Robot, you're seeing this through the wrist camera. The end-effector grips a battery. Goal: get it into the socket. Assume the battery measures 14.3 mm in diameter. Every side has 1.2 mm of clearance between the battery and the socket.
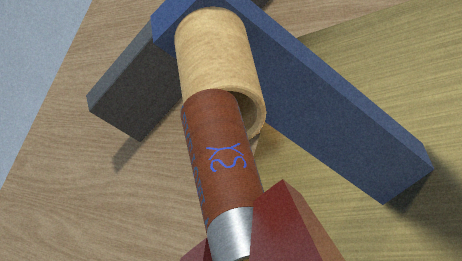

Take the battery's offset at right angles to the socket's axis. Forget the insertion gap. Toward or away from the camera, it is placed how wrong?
Too much toward the camera

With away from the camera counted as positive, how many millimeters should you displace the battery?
12.0 mm

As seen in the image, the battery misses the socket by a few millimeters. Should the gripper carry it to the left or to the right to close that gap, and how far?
To the right, 3.9 mm

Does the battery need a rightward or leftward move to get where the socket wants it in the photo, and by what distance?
Rightward, 3.9 mm

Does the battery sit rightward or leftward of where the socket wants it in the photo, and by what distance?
Leftward, 3.9 mm

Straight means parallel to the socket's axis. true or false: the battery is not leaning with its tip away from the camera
true

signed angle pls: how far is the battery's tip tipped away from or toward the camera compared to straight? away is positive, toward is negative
-3.3°

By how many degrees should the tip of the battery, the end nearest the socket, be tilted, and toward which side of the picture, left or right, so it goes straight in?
3.0° to the right

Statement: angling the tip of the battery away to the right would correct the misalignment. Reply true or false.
true
